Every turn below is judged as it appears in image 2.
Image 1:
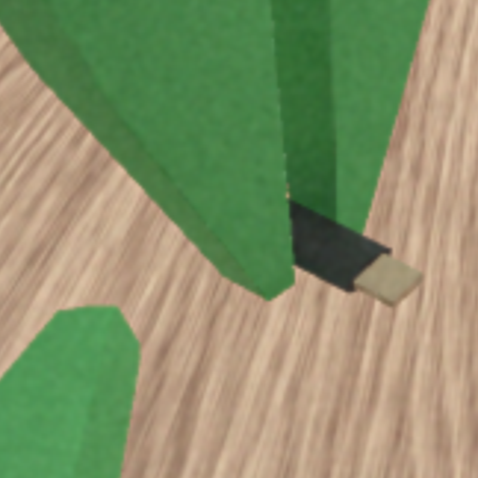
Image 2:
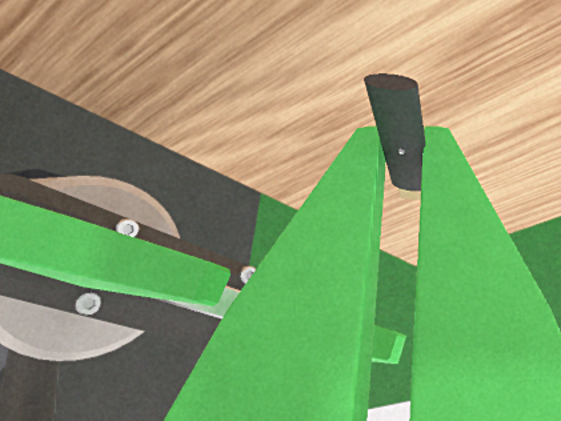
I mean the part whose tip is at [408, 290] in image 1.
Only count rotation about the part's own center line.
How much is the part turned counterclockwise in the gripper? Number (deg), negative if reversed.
-8
